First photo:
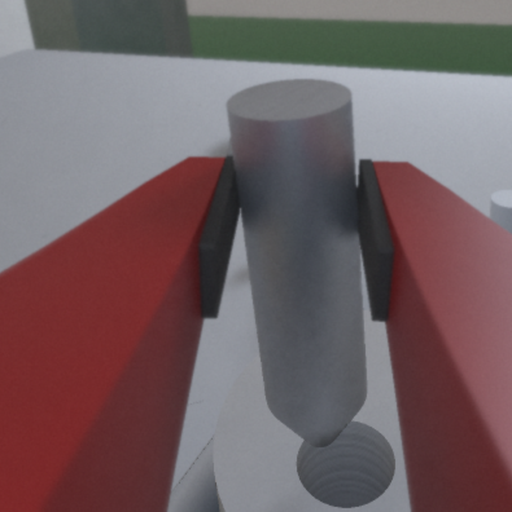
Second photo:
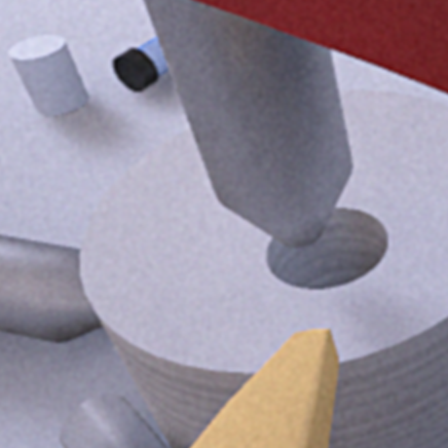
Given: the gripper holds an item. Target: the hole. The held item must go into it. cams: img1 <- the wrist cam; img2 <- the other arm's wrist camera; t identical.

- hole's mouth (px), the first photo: [345, 460]
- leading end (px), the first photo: [320, 433]
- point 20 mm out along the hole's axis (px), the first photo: [343, 391]
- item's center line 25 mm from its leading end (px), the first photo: [312, 342]
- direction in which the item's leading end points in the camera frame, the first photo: [0.07, 0.93, 0.36]
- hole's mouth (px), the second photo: [327, 246]
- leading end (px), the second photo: [301, 233]
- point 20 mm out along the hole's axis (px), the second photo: [306, 153]
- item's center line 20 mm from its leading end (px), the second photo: [273, 135]
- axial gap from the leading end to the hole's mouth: 7.1 mm
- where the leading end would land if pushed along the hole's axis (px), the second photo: [309, 264]
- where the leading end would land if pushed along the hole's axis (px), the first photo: [322, 457]

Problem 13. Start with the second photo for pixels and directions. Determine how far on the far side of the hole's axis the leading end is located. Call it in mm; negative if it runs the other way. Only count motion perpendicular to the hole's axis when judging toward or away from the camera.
-3.6

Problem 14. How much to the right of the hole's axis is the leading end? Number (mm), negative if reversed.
-3.9

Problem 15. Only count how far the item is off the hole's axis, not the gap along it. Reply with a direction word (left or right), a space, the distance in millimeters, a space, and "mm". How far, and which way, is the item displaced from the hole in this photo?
left 3.9 mm

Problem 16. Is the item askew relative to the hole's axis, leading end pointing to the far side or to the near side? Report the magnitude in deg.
1° to the far side

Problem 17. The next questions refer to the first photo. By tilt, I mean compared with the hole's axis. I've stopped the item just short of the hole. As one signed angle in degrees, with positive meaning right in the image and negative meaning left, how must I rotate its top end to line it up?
2°

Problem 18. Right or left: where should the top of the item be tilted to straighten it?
right
